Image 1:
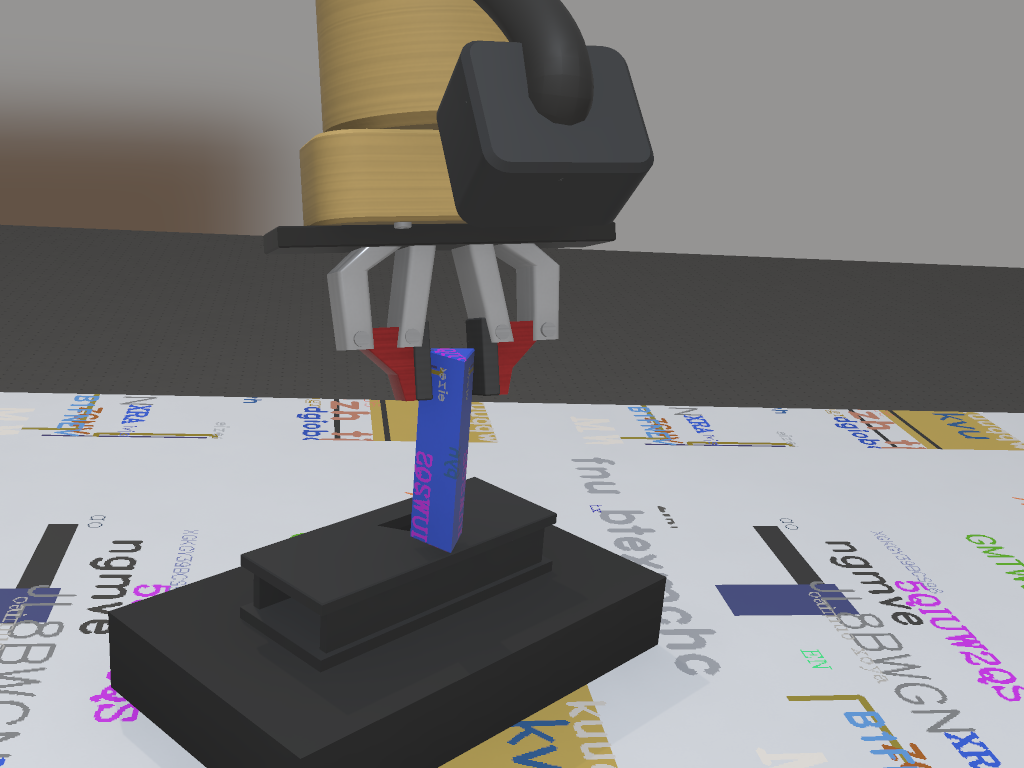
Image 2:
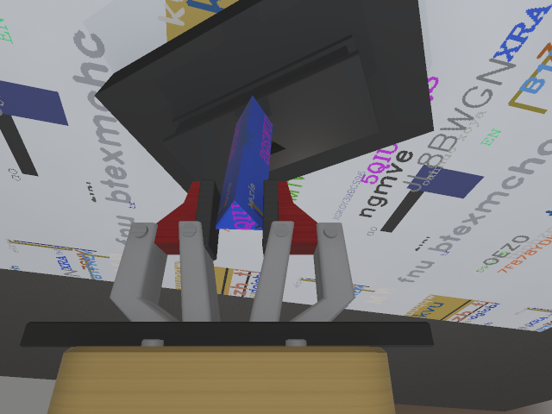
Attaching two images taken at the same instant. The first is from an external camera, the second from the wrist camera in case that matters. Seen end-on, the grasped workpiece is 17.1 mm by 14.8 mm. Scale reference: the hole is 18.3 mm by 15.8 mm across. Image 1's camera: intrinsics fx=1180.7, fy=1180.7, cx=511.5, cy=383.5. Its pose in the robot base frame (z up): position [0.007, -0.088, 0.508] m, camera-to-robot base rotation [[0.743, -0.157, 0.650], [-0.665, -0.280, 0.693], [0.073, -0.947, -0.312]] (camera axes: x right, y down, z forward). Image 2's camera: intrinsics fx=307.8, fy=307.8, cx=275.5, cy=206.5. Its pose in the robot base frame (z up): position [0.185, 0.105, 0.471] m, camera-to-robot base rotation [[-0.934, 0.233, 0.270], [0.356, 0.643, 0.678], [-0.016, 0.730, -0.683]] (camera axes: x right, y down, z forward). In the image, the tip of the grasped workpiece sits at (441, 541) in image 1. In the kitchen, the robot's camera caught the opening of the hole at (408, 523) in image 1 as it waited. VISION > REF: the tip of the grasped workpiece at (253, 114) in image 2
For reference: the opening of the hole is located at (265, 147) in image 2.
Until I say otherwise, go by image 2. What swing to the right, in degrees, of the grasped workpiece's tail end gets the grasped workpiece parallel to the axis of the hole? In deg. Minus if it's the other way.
1
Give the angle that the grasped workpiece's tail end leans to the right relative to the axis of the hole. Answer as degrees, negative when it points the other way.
-1
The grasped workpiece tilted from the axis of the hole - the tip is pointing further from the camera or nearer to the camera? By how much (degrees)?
3 degrees nearer
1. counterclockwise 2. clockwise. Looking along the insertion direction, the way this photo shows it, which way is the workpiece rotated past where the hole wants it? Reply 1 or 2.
2
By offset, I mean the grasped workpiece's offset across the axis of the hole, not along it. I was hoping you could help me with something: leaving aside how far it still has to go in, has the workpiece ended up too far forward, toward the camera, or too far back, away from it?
forward
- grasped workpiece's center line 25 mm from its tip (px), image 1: (446, 466)
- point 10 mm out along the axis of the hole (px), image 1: (410, 495)
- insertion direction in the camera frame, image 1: [-0.07, 0.95, 0.31]
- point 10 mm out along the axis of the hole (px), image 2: (264, 159)
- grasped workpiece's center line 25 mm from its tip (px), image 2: (248, 150)
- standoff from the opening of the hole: 2 mm
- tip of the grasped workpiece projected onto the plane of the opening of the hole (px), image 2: (254, 111)
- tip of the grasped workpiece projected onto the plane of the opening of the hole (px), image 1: (440, 548)
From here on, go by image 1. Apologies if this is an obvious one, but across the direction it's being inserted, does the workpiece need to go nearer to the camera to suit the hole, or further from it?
further
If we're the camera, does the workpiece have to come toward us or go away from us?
away from us
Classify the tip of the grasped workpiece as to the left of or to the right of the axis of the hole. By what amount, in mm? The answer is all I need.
11 mm right
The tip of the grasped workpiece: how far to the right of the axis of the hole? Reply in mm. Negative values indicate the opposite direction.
11
